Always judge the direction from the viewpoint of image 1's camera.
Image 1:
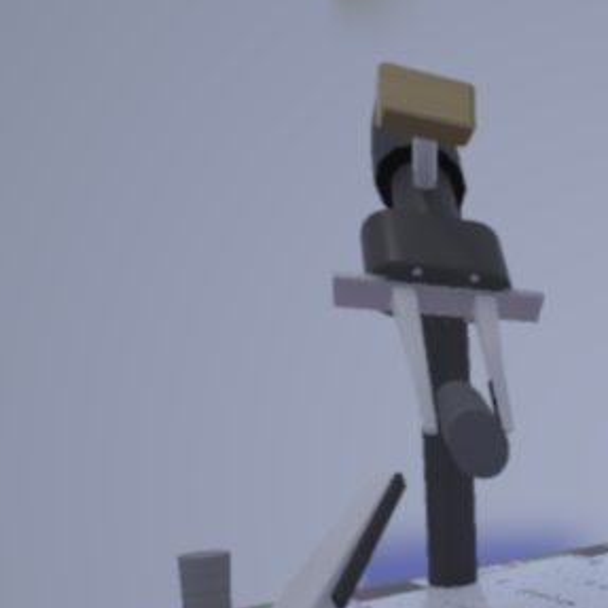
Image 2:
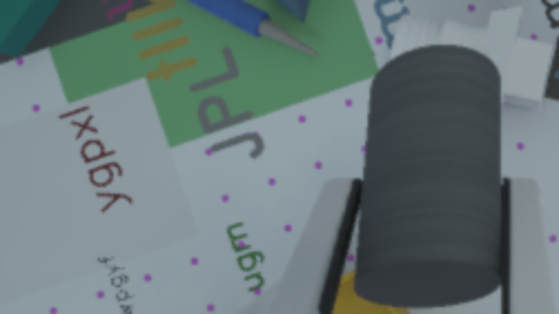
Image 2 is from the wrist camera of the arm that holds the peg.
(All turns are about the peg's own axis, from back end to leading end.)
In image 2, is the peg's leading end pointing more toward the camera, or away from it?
Away

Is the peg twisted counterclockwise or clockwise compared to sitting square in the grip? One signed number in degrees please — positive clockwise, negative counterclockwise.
-24

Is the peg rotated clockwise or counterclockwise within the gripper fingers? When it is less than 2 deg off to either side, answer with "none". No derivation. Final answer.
Counterclockwise
